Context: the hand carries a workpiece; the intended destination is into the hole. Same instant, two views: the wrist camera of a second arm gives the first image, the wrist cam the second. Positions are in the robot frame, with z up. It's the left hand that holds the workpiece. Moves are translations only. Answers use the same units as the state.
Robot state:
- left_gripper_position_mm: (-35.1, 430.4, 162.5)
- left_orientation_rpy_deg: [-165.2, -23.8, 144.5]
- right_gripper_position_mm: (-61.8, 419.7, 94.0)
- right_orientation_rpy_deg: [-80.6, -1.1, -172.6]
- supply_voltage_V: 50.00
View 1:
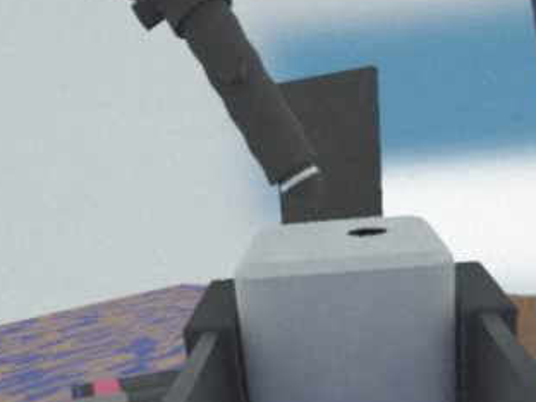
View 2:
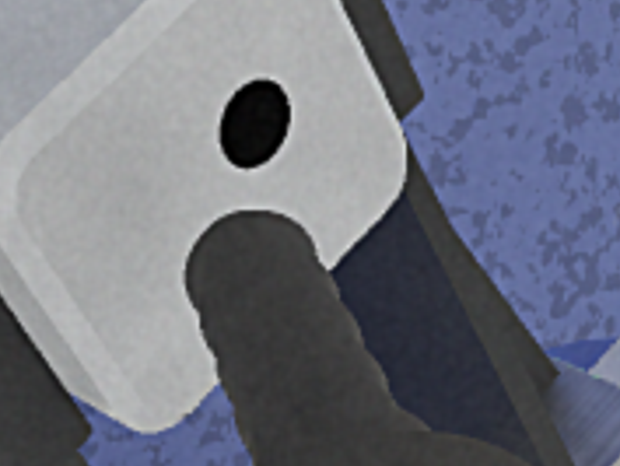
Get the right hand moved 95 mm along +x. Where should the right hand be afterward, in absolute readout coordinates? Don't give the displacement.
(33.2, 419.7, 94.0)
